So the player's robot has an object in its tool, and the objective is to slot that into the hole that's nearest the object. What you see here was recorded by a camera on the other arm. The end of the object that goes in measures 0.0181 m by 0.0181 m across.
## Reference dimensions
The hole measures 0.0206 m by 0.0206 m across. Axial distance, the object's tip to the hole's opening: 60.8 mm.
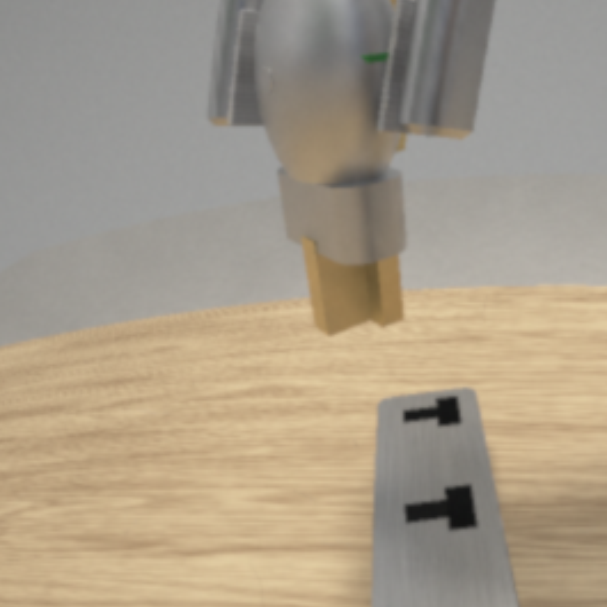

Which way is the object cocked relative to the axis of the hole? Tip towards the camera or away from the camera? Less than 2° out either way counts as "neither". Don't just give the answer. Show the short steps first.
If it were straight, the object would be seen about 69° from end-on
It's seen about 64° from end-on
Its back end leans 69 - 64 = 5° towards the camera, so its tip points away from the camera
So: away
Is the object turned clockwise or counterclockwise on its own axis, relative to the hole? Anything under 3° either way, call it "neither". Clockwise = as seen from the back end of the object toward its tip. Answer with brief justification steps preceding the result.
Across its tip, its midline runs from (323, 332) to (382, 309)
Matched to the hole, that would run from (319, 324) to (388, 317)
So it's rolled about 34° counterclockwise
So: counterclockwise
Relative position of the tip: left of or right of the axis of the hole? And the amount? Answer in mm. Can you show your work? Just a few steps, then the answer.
Tip at (353, 320), hole at (439, 509)
Gap along the axis ≈ 60.8 mm
Pushed straight in, it lands at (390, 511)
Its miss has a component of 48.9 px left
Scale that way ≈ 3.4 px/mm
Offset = 48.9 / 3.4 = 14.4 mm
So: 14.4 mm left
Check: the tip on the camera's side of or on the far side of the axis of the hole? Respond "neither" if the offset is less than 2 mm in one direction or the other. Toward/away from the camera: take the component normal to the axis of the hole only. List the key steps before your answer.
Tip at (353, 320), hole at (439, 509)
Gap along the axis ≈ 60.8 mm
Pushed straight in, it lands at (390, 511)
Its miss has a component of 6.8 px away from the camera
Scale that way ≈ 2.09 px/mm
Offset = 6.8 / 2.09 = 3.3 mm
So: far side
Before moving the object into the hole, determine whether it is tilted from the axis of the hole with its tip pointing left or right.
left
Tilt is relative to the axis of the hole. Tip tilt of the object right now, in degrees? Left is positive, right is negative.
+2°
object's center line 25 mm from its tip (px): (341, 226)
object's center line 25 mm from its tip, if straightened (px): (337, 225)
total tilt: 5°
